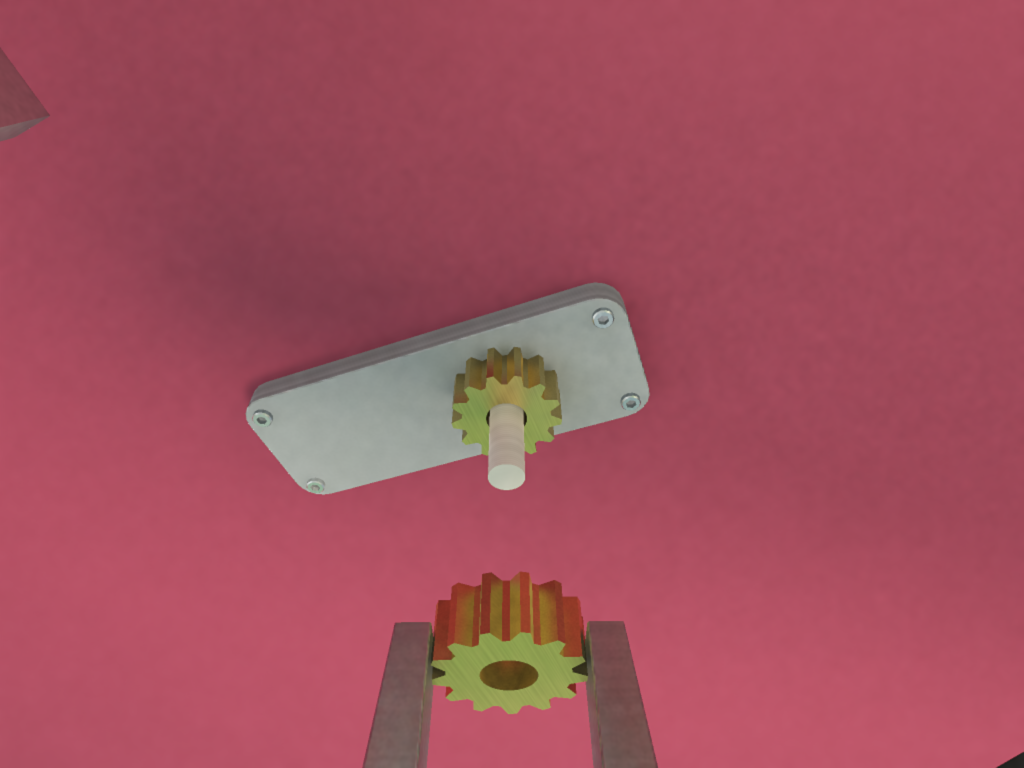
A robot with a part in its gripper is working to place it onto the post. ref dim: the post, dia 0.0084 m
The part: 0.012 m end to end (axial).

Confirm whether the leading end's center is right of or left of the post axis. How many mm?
0 mm
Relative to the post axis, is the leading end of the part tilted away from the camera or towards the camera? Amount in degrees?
0°
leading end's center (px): (509, 615)
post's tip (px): (506, 477)
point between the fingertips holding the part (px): (509, 640)
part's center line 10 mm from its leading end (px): (509, 666)
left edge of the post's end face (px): (488, 477)
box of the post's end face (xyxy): [488, 464, 525, 489]
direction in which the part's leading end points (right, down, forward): [0.00, -0.63, 0.78]
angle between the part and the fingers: 1°
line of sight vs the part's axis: 57°
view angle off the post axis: 47°
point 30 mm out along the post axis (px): (506, 592)
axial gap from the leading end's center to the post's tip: 35 mm
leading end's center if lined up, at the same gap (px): (506, 615)
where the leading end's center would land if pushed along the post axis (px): (508, 477)
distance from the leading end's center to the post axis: 0 mm
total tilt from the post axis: 0°
